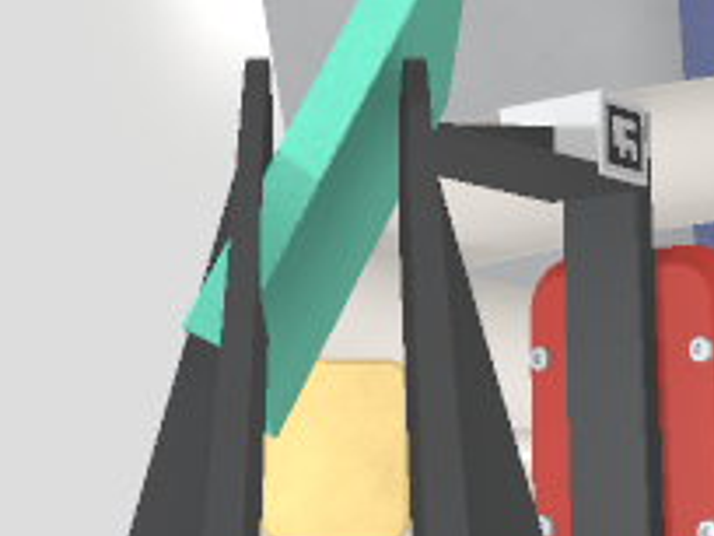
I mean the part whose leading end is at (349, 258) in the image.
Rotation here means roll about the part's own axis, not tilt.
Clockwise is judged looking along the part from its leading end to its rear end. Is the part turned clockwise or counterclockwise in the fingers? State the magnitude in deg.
27 deg counterclockwise
